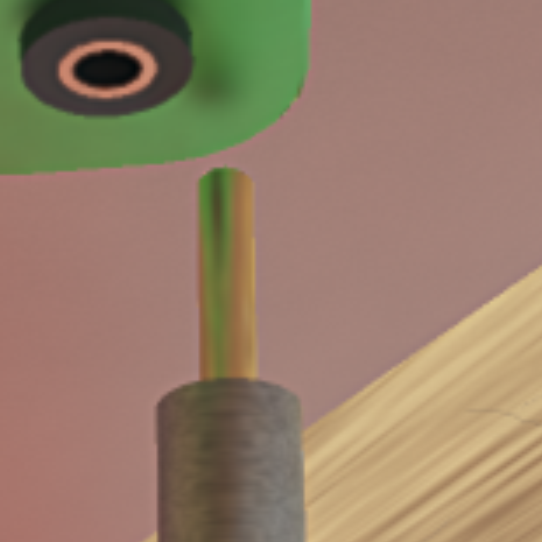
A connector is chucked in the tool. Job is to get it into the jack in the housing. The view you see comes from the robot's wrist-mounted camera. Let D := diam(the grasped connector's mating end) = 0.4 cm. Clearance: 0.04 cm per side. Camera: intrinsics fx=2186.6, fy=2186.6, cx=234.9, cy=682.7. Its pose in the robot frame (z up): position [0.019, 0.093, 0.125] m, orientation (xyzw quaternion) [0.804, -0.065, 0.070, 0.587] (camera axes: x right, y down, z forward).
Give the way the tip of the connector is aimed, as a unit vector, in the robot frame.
[0.17, 0.00, -0.99]

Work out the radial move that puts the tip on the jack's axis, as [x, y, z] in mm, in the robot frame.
[-7.3, 12.2, -0.8]

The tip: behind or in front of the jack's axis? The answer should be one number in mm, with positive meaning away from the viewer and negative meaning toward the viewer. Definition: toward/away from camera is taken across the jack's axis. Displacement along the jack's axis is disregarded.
12

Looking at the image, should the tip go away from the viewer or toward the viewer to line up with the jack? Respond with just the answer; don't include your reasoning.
Toward

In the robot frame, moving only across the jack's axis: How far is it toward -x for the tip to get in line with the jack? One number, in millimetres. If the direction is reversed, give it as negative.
7

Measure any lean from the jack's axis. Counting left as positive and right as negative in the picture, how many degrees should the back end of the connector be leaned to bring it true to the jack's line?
-3°

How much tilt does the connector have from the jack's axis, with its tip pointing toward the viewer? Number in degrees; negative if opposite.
0

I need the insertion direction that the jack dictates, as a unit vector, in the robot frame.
[0.12, 0.00, -0.99]

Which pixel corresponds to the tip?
(224, 177)

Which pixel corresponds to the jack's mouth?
(107, 69)

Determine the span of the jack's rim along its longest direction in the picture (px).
71

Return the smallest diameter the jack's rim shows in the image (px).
41

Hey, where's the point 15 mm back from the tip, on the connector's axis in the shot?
(228, 369)

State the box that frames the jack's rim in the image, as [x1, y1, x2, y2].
[71, 48, 142, 89]

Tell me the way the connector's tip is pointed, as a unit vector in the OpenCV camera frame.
[-0.02, -0.95, 0.30]

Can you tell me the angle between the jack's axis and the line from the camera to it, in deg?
57

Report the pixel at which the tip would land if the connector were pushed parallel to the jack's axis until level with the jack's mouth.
(223, 159)
